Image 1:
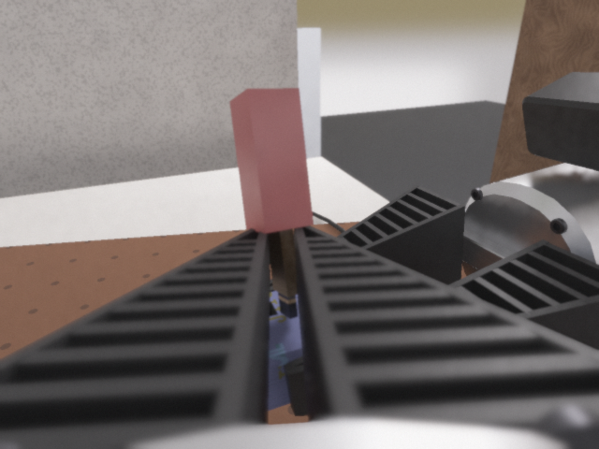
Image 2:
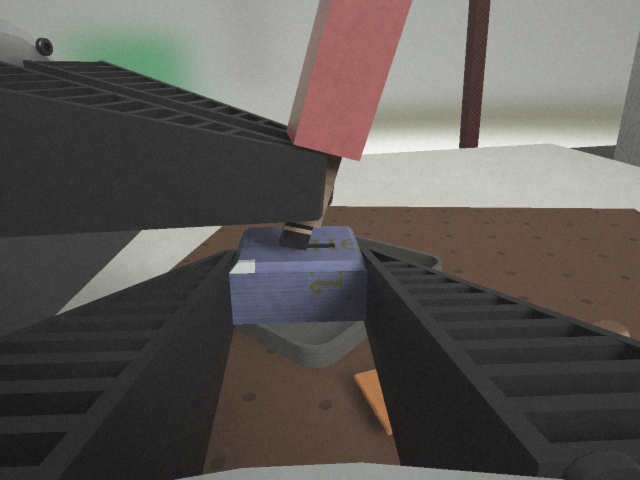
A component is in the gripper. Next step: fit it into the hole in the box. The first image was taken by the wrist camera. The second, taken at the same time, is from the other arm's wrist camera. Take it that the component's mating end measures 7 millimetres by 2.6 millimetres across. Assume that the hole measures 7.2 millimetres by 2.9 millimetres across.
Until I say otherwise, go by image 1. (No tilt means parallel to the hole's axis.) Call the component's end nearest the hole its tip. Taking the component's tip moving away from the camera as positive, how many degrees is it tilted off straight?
-16°
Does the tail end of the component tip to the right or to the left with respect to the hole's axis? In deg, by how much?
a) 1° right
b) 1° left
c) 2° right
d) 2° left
d
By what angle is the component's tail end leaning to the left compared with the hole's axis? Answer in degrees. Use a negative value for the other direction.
2
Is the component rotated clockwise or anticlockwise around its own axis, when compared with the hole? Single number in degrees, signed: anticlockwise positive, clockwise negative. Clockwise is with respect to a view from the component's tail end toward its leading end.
8
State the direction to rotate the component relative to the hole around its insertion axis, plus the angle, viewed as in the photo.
clockwise, 8°
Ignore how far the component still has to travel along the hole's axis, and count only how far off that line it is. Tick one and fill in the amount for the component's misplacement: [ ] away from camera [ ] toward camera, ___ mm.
Toward camera, 6.2 mm
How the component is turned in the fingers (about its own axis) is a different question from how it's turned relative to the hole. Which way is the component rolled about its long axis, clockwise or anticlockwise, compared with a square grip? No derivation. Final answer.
Anticlockwise
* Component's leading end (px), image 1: (289, 314)
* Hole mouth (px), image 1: (269, 308)
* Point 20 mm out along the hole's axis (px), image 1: (264, 251)
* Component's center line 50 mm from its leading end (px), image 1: (268, 143)
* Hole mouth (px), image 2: (320, 245)
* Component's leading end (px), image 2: (292, 246)
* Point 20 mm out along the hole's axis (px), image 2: (320, 171)
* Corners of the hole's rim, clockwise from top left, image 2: (306, 243), (333, 243), (334, 247), (307, 247)
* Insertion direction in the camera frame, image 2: [0.00, 0.93, 0.36]
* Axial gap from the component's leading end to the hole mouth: 1.6 mm
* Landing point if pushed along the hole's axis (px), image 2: (292, 251)
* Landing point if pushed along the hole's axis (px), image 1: (289, 319)
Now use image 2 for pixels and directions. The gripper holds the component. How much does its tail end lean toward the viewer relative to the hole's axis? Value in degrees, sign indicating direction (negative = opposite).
2
